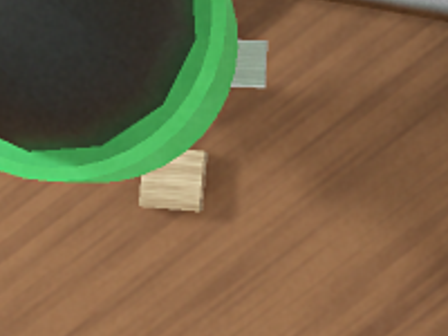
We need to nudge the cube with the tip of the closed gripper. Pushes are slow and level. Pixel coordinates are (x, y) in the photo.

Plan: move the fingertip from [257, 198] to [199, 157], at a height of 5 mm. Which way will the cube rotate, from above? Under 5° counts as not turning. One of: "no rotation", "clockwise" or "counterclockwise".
counterclockwise
